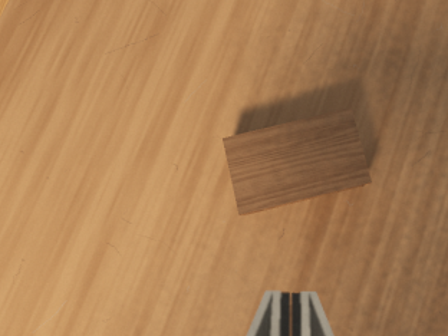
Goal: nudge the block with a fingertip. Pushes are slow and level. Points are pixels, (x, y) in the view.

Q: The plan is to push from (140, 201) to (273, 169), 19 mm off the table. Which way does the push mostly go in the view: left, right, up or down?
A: right

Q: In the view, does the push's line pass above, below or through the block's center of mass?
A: Through it

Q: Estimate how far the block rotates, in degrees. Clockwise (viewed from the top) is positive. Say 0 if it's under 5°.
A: 0
